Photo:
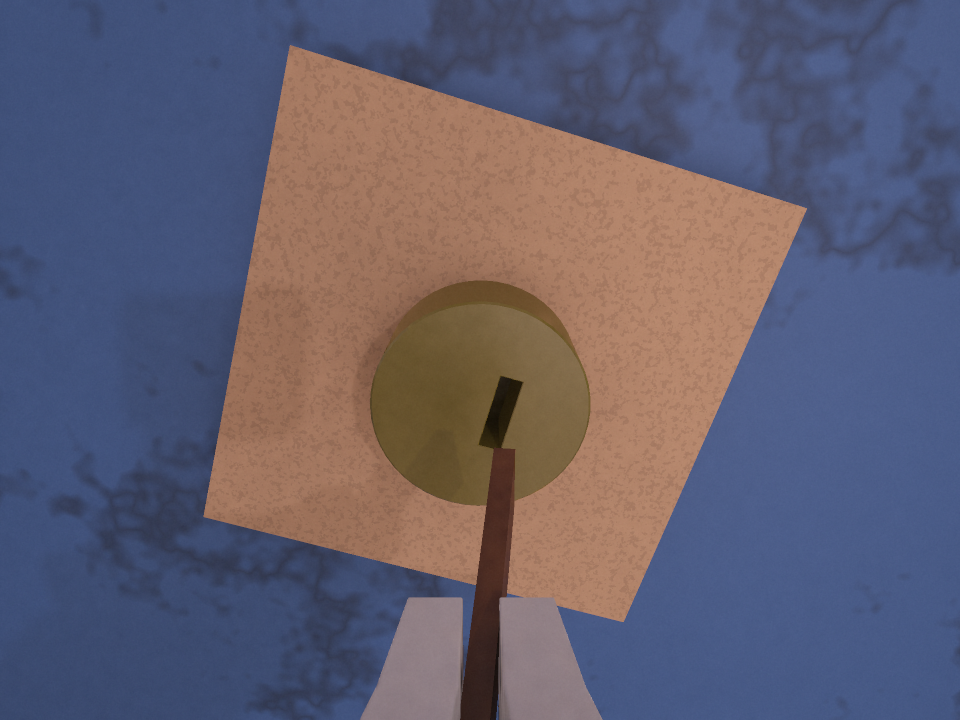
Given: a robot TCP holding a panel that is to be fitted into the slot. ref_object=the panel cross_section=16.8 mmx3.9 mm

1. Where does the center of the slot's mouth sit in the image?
(500, 414)

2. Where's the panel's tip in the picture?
(504, 478)

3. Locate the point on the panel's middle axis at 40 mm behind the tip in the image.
(481, 693)

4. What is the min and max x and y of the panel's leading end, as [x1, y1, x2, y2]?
[494, 446, 515, 508]

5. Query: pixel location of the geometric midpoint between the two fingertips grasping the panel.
(481, 654)

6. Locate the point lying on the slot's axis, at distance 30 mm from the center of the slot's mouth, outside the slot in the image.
(504, 476)

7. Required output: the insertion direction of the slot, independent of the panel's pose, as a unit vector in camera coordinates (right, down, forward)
[0.01, -0.31, 0.95]

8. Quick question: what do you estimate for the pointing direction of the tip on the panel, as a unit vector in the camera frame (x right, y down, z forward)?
[0.11, -0.61, 0.79]

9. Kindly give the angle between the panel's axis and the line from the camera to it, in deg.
48°

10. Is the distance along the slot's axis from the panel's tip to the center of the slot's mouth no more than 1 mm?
no

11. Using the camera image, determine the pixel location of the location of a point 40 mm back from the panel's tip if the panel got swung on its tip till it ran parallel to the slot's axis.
(513, 628)

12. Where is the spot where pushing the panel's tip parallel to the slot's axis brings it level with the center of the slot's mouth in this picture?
(500, 414)

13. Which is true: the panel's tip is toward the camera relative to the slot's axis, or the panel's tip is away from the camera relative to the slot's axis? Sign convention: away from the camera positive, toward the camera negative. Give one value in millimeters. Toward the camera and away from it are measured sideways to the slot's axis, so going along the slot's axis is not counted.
0.0

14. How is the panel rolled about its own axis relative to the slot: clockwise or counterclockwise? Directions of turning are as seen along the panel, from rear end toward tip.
counterclockwise

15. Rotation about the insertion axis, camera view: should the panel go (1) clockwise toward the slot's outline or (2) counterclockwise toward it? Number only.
1

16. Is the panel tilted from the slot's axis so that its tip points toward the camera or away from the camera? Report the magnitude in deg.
toward, 19°

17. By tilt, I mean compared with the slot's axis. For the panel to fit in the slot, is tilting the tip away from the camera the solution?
Yes

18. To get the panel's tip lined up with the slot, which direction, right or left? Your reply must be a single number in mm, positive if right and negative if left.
-0.1
